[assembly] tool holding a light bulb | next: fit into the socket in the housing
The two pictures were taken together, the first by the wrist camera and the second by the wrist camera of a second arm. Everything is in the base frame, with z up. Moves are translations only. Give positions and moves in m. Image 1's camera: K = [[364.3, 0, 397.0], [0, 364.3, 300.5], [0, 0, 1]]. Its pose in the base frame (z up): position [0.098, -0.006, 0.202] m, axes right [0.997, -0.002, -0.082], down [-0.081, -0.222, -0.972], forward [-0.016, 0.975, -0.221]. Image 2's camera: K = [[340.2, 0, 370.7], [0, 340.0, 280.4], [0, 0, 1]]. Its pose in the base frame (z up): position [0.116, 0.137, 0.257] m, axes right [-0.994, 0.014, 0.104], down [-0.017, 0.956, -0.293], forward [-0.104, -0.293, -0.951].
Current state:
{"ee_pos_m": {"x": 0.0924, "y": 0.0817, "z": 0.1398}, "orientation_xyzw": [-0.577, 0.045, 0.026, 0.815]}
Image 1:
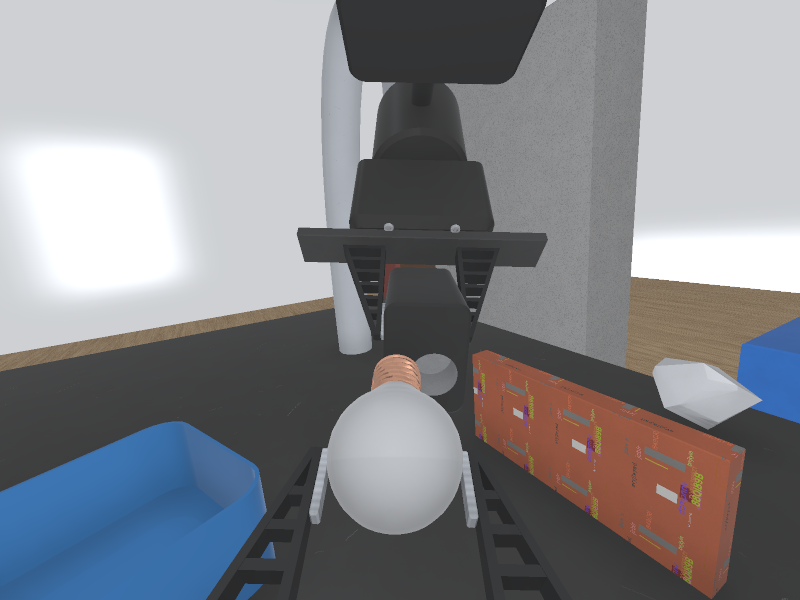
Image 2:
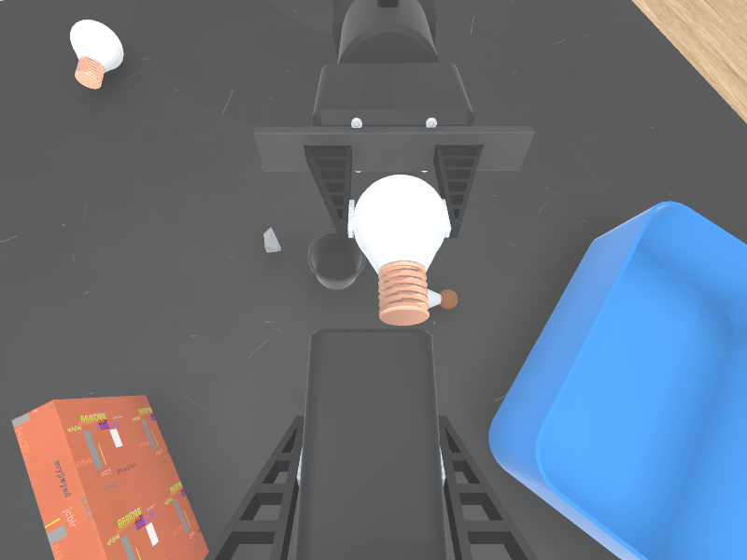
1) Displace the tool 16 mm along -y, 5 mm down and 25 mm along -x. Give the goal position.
{"x": 0.0674, "y": 0.0657, "z": 0.1348}
